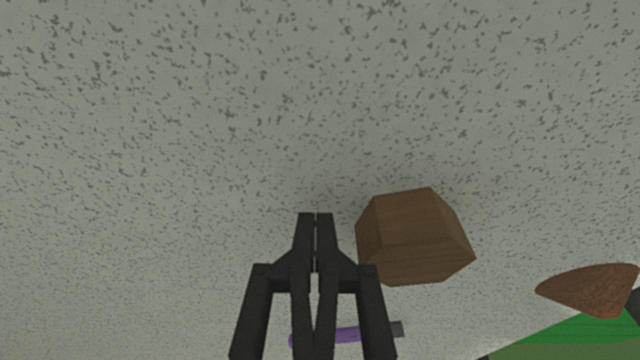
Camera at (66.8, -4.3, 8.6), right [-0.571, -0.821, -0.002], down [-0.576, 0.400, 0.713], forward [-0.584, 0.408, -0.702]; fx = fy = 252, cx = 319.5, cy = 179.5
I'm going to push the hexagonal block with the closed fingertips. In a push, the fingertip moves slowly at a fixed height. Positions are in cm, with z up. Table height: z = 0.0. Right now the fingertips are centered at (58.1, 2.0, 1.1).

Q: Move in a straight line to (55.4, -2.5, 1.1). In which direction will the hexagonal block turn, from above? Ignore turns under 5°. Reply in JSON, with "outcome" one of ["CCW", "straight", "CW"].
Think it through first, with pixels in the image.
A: The push goes from (315, 220) to (419, 217).
In the image, it goes mostly right.
The center of mass is at (408, 240). Projected to the push's height, it's at (407, 234).
The push's line passes above the center of mass.
Pushing right, above the center of mass, turns it clockwise.
Answer: {"outcome": "CW"}

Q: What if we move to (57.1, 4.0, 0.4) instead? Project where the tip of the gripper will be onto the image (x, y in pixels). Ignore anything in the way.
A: (298, 231)
